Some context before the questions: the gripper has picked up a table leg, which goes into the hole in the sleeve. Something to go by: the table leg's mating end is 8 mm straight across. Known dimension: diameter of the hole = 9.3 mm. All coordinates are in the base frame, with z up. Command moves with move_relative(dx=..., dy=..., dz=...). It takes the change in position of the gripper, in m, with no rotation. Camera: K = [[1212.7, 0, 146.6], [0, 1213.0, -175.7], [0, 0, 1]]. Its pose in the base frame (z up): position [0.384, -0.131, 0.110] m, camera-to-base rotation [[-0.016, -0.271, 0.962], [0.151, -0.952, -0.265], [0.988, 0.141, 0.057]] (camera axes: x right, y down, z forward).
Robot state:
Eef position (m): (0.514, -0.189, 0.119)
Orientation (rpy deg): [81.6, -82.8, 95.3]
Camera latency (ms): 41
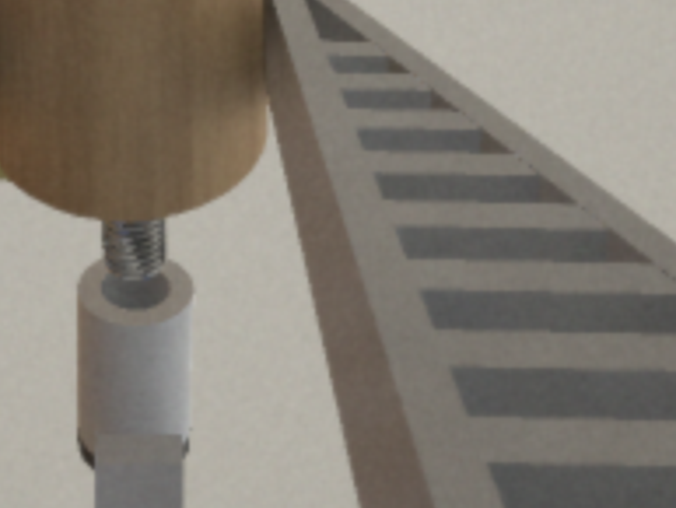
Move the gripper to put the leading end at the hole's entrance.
move_relative(dx=0.009, dy=-0.011, dz=0.002)
